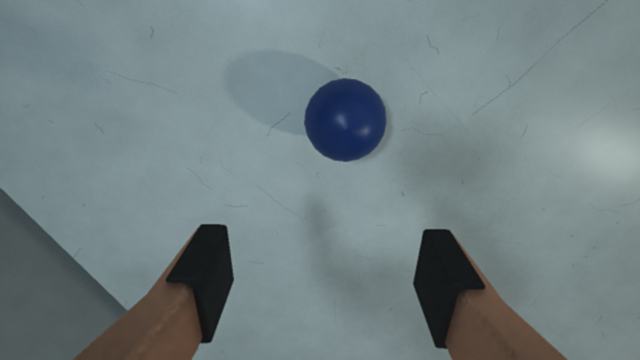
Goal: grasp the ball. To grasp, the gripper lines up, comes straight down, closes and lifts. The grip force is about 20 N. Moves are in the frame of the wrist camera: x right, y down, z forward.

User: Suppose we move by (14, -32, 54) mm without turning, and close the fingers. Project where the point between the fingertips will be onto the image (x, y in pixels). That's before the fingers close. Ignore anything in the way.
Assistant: (350, 166)

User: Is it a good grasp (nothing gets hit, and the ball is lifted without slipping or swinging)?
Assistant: No
